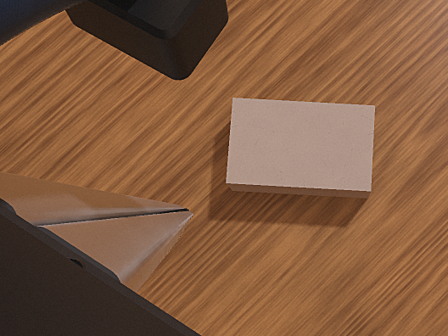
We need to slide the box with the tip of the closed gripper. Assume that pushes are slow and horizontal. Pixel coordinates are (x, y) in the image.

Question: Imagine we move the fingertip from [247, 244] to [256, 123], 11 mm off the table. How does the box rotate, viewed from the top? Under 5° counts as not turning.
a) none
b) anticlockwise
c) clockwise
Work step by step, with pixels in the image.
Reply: In the image, it goes mostly up.
The center of mass is at [302, 149].
The push's line passes left of the center of mass.
Pushing up, left of the center of mass, turns it clockwise.
Answer: c
